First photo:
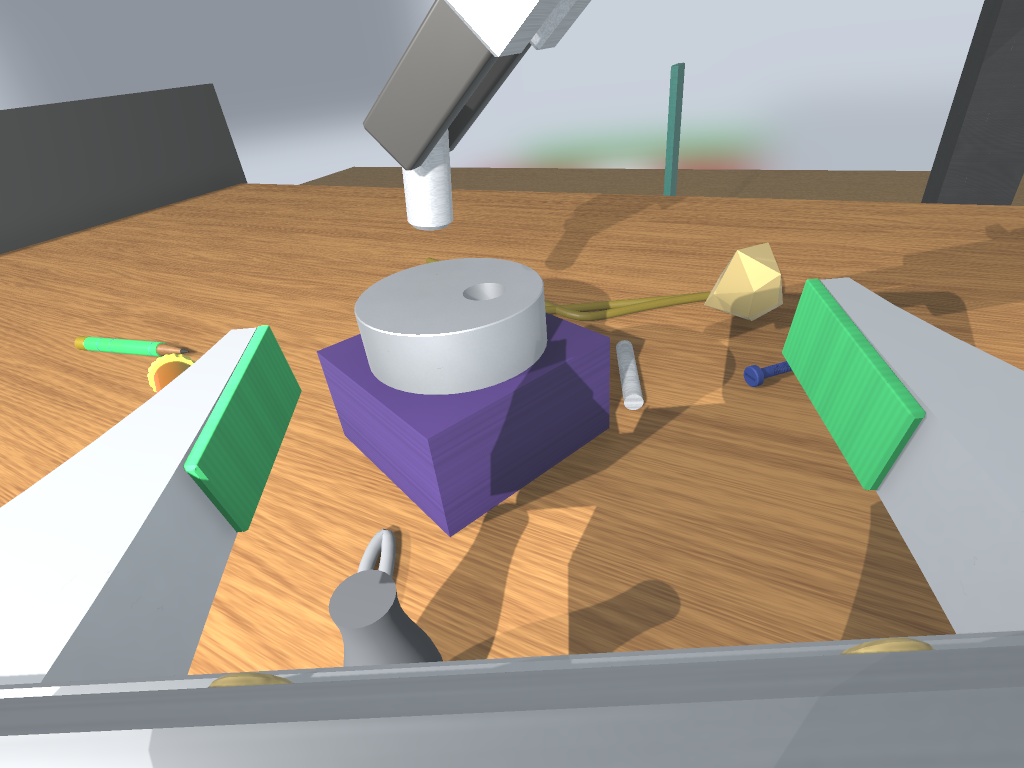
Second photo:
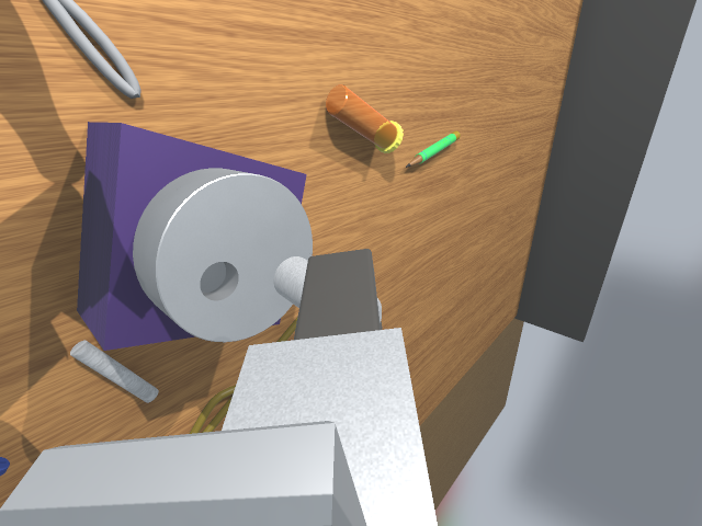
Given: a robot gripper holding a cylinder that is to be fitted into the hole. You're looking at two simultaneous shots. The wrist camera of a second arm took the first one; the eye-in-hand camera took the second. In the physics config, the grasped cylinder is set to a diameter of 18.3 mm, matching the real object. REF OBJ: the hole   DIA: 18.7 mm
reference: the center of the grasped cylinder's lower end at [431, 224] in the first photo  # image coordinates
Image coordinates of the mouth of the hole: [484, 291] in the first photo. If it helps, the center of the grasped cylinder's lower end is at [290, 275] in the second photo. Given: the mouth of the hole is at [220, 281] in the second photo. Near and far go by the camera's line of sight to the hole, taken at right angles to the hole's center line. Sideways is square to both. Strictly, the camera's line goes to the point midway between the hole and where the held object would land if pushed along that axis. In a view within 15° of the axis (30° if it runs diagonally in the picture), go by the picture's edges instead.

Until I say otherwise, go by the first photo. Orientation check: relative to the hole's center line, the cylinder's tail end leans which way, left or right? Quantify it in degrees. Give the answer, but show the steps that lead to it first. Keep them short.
Tip at [431, 224]
20 mm back along its center line: [426, 173]
If it were straight, that would be at [421, 173]
The difference has a component of 4.9 px right
At about 2.6 px/mm, that's 4.9 / 2.6 = 1.9 mm
Its tail end leans asin(1.9 / 20) = 5° that way, so its tip points left
Answer: 5° right

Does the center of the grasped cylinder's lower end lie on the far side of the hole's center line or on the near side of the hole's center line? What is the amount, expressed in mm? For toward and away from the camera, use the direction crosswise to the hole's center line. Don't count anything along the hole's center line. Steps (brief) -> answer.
The first photo: tip at [431, 224], hole at [484, 291]
The second photo: tip at [290, 275], hole at [220, 281]
Let g be the gap along the axis, d the offset away from the first photo's camera, and s the offset to the right in the first photo
s ≈ -17.7 mm
In the first photo it looks 29.3 mm out along the axis: 0.92 g + 0.38 d + 0.02 s = 29.3
In the second photo it looks 22.5 mm out along the axis: 0.55 g + 0.83 d - 0.05 s = 22.5
Solving: g = 29.6 mm, d = 6.4 mm
Answer: 6.4 mm to the far side
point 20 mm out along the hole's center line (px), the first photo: [478, 245]
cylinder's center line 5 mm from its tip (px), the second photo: [296, 279]
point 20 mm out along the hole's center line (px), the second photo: [243, 295]
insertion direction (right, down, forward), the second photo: [-0.73, -0.28, 0.63]
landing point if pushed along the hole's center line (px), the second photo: [252, 258]
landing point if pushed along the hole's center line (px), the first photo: [442, 291]

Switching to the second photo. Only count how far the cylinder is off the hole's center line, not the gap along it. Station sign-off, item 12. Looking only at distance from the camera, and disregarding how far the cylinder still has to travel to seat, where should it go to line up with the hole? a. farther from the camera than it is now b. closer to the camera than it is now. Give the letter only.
b

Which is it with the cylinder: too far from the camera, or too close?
Too far from the camera, 9.0 mm.

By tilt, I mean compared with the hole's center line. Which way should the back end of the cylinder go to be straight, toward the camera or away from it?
Away from the camera, by 4°.
